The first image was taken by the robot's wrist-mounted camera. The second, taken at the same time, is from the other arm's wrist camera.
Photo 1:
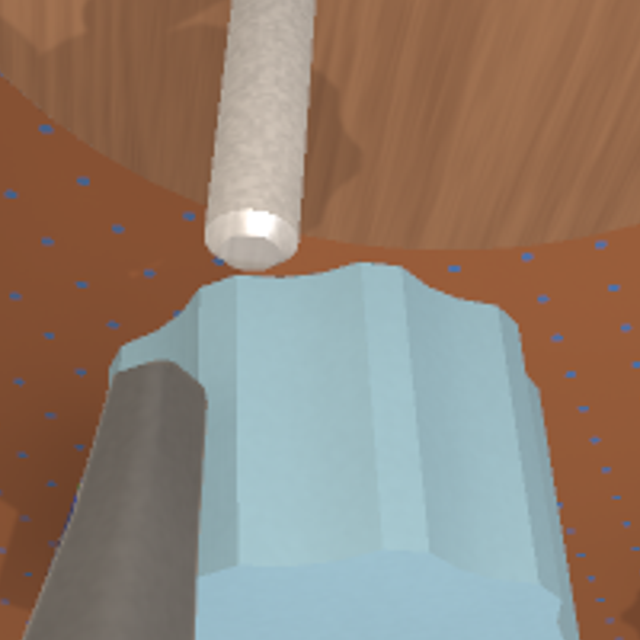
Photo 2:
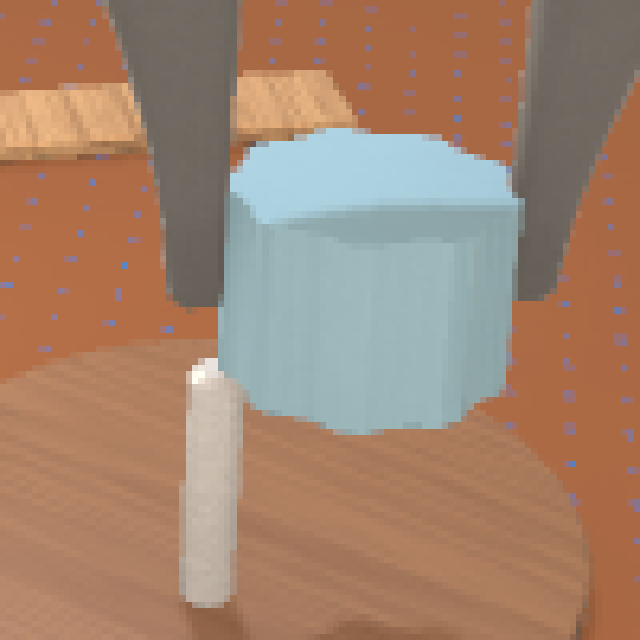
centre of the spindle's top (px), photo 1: (250, 253)
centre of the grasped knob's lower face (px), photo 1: (324, 397)
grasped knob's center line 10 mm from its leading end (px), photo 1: (330, 514)
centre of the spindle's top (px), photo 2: (217, 366)
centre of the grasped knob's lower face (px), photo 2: (361, 366)
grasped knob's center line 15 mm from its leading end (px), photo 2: (369, 242)
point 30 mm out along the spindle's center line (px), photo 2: (230, 126)
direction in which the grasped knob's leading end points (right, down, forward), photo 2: [-0.05, 0.86, 0.51]
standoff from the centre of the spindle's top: 1.8 mm
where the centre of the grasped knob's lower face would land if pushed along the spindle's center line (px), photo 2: (360, 379)
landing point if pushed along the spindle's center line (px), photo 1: (325, 377)

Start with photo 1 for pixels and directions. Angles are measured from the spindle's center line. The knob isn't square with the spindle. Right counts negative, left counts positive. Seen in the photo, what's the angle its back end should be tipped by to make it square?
4.8°

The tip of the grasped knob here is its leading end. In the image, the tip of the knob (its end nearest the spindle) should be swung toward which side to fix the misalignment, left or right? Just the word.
right

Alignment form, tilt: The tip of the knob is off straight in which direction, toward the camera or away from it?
The tip is off straight by 3.6° away from the camera.

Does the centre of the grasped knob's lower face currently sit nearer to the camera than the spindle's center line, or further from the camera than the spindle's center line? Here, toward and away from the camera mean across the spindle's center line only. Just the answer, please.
further

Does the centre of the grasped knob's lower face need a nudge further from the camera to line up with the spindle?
no

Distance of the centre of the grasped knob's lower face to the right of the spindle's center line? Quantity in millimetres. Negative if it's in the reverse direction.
5.9

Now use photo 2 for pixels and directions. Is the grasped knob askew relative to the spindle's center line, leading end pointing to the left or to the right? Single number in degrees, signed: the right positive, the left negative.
1.3

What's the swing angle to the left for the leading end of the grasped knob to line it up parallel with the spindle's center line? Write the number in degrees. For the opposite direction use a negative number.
1.3
